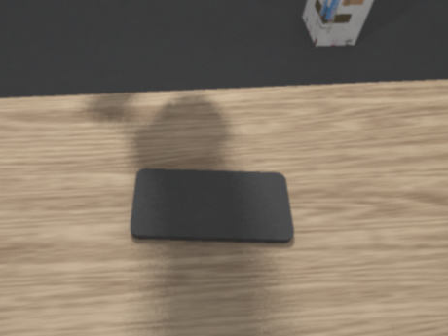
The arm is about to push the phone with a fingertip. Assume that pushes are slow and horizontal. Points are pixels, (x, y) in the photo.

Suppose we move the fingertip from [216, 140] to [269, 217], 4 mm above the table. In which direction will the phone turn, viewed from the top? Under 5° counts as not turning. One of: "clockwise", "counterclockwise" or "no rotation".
clockwise
